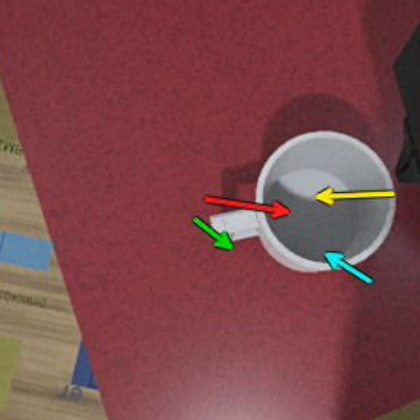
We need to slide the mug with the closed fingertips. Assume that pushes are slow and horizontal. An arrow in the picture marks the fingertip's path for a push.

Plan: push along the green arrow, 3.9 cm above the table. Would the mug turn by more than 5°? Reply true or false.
true
